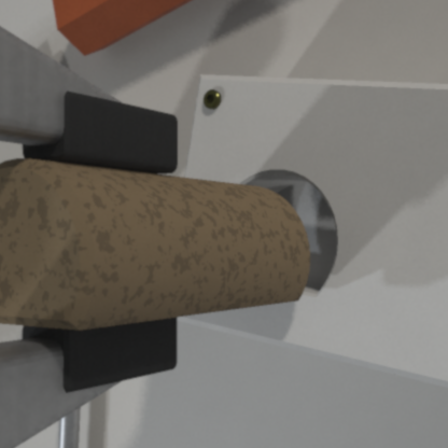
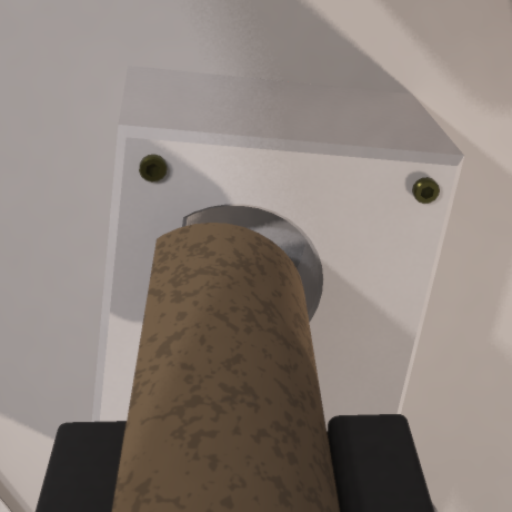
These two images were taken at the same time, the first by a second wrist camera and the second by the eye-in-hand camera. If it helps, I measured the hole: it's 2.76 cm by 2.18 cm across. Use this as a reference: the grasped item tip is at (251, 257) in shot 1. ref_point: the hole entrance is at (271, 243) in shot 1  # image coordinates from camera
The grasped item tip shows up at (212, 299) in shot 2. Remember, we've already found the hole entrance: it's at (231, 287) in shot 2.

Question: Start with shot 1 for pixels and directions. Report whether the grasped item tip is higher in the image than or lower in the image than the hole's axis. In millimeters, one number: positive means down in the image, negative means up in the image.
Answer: 3.2

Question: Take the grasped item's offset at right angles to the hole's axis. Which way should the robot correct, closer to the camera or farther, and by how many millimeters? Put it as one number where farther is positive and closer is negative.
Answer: -1.2 mm

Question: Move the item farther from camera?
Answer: No

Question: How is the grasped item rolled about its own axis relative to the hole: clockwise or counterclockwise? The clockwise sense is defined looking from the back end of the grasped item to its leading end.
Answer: Counterclockwise

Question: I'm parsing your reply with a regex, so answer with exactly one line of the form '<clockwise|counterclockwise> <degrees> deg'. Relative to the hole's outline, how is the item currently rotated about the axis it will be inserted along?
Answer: counterclockwise 8.0 deg

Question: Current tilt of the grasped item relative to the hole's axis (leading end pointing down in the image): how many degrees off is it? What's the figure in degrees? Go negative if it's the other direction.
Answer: -3.9
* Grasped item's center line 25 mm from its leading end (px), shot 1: (164, 260)
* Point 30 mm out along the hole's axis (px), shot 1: (172, 230)
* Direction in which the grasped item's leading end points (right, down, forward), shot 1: [0.49, 0.00, 0.87]
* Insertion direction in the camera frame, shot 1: [0.49, 0.07, 0.87]
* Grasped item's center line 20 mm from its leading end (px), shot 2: (210, 396)
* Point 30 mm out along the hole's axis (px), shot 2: (249, 434)
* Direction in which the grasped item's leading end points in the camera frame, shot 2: [-0.03, -0.33, 0.94]
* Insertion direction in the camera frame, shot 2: [-0.10, -0.33, 0.94]
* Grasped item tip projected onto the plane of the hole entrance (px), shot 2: (211, 280)
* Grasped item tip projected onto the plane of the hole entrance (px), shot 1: (264, 258)

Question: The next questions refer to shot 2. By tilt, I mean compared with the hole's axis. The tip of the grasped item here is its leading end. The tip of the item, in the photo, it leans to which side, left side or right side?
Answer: right

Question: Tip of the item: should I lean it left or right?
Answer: Left.

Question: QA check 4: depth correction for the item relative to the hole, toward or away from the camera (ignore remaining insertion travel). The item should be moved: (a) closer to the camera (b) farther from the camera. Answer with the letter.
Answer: b

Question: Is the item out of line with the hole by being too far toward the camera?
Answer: Yes

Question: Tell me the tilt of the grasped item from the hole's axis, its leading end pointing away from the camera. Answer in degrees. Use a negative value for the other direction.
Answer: 0.5
